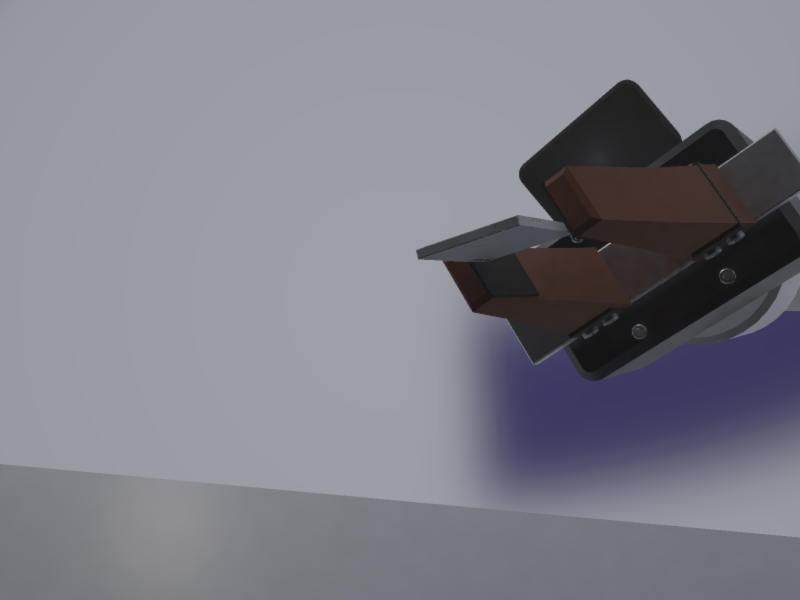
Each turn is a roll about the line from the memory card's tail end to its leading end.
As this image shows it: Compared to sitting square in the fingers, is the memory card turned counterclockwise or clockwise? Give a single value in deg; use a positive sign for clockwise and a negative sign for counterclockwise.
18
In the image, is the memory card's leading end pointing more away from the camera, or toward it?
Toward
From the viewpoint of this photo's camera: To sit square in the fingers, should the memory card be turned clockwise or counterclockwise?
Counterclockwise
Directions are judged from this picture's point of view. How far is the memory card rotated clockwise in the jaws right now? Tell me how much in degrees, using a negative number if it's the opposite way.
18
